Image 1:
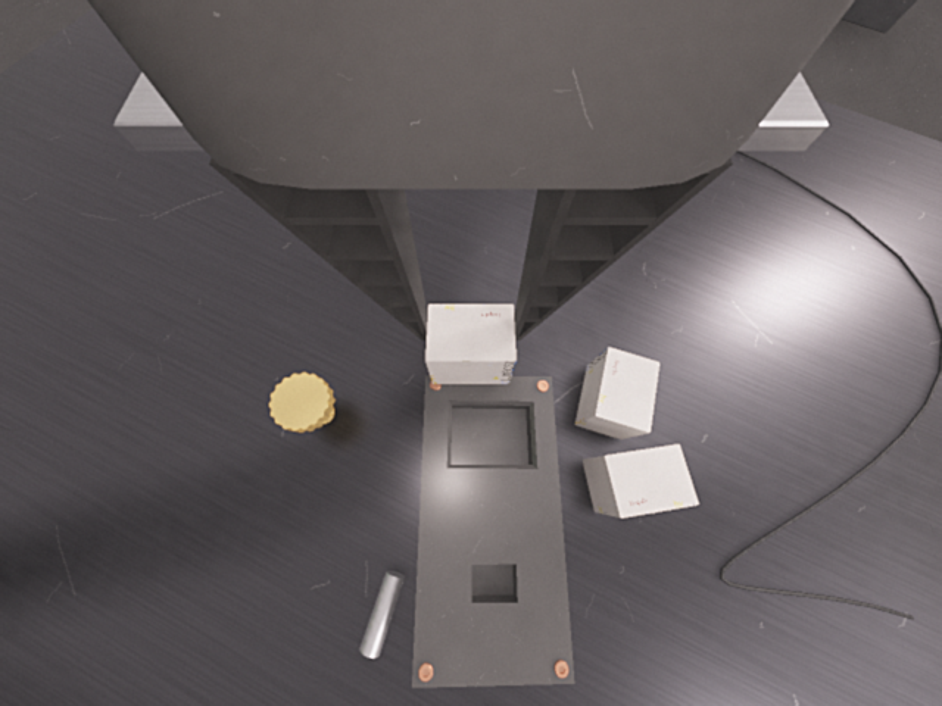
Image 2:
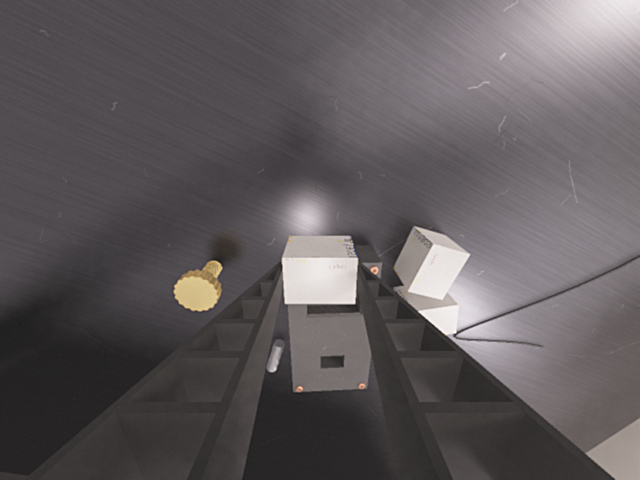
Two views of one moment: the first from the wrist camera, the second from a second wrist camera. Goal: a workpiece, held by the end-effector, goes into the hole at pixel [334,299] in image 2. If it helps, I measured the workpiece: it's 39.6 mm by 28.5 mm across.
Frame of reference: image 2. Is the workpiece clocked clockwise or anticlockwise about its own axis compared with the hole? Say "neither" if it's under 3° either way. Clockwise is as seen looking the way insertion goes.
neither

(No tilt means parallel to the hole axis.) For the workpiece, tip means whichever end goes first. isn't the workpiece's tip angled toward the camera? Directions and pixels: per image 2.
no

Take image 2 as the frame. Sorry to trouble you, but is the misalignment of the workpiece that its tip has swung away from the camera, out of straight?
Yes

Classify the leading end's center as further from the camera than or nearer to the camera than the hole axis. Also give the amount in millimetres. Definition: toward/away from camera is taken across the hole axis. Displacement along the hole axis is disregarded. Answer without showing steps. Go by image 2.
Nearer, 40.4 mm

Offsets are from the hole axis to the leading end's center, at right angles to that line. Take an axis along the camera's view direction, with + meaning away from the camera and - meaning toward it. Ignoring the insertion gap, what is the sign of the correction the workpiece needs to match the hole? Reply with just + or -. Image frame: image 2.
+

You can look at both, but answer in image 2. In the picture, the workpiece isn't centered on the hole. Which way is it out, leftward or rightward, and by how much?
Leftward, 5.7 mm

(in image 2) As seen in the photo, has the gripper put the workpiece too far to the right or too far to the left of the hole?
It has put it too far to the left.

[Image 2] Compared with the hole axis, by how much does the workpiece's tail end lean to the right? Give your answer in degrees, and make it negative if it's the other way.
-2

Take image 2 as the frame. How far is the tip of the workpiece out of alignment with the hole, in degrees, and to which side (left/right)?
2 degrees, right

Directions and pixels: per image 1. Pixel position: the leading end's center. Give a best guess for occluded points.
(471,358)

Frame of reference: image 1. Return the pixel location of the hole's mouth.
(491,433)

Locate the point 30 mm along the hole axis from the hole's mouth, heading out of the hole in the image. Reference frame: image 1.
(499,425)

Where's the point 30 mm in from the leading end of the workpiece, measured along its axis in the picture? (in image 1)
(471,335)

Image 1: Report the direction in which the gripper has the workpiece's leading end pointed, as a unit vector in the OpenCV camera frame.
[0.00, 0.38, 0.92]

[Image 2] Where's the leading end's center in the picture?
(320,255)

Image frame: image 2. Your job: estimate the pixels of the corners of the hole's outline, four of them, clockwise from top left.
(306,283), (362,281), (360,314), (307,316)

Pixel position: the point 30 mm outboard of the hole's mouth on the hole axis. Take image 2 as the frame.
(339,328)

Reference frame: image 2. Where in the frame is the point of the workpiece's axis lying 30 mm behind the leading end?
(320,278)

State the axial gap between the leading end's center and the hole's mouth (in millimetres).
3.4 mm

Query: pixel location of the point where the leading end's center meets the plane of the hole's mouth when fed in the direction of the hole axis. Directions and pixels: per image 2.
(319,253)

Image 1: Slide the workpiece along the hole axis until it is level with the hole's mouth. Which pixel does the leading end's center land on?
(470,360)

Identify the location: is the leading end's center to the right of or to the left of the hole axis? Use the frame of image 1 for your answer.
Left

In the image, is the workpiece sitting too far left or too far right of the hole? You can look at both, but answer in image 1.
Left
